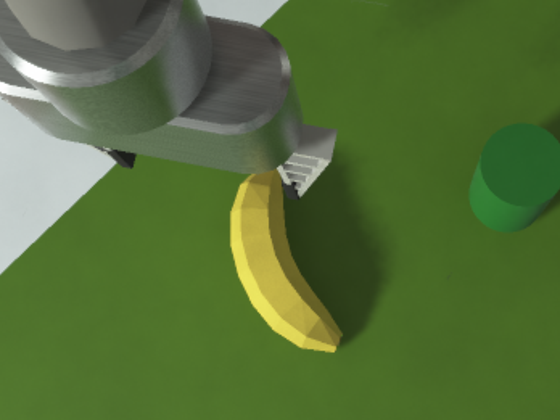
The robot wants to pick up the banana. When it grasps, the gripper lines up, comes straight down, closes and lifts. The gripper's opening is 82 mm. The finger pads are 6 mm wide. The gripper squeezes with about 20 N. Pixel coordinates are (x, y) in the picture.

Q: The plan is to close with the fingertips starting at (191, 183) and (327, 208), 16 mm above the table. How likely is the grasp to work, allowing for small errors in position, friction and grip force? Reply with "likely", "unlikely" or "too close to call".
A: too close to call
